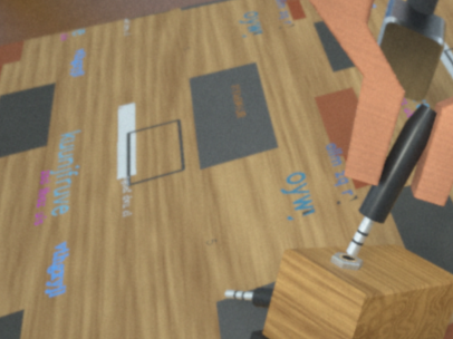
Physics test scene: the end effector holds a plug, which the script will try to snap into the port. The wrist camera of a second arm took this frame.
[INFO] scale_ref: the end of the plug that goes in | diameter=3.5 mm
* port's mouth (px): x=348, y=258
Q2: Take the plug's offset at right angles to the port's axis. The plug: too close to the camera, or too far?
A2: Too close
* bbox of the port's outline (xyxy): [341, 255, 354, 260]
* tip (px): x=351, y=254
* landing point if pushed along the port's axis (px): x=348, y=262
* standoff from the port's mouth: 0.28 cm
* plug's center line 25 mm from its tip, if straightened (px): x=373, y=179
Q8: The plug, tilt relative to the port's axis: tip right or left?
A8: left
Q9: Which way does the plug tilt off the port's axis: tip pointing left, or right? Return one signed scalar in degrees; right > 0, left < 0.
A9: -10.7
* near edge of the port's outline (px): x=347, y=260
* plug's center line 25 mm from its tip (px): x=388, y=185
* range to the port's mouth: 18.4 cm
